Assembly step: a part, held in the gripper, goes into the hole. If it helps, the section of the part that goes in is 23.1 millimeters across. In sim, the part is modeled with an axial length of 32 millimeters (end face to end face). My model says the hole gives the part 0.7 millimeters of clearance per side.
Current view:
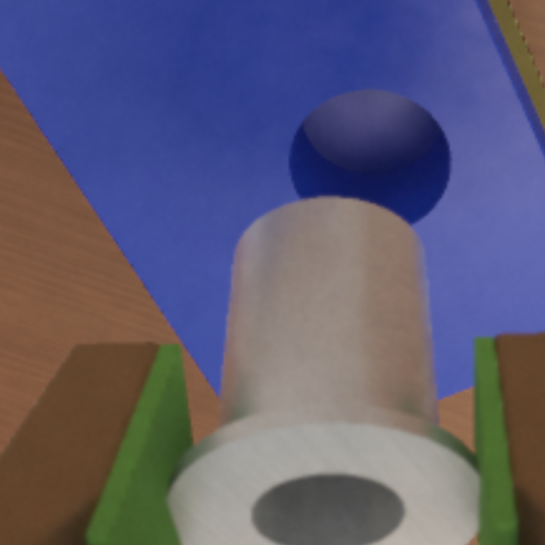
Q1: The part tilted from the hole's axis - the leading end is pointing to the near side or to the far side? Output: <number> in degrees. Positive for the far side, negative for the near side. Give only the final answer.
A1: -16

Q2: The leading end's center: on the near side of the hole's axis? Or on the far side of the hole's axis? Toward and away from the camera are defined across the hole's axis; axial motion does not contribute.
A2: near side

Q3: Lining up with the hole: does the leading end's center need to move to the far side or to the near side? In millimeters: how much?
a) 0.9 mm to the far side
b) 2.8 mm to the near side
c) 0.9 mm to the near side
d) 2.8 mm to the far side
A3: d

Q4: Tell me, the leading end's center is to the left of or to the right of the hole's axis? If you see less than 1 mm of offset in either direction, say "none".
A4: left

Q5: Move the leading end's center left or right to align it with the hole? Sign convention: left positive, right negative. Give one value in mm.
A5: -4.5

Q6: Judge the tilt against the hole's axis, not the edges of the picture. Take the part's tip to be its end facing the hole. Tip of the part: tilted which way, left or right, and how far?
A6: 3° to the left

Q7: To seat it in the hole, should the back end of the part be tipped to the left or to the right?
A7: left

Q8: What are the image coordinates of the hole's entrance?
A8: (370, 164)

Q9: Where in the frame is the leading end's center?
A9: (330, 265)

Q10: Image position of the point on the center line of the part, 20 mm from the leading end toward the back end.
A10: (329, 406)

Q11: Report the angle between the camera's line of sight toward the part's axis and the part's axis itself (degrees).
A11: 48

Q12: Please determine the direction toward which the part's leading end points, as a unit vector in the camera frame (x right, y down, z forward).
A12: [-0.06, -0.66, 0.75]

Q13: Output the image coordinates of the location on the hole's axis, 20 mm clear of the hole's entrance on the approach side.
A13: (368, 230)

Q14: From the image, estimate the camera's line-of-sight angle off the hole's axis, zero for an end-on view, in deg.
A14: 26

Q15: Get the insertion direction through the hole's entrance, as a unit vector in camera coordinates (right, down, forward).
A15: [-0.03, -0.42, 0.91]

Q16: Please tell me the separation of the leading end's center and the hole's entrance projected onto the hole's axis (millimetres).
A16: 33.9

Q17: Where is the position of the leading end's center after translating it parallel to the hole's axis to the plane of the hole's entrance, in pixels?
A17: (341, 146)

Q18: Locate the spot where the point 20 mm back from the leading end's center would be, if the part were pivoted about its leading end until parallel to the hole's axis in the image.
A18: (320, 367)

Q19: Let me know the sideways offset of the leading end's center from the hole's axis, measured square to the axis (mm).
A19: 5.3

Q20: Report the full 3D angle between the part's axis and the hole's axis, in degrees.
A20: 17
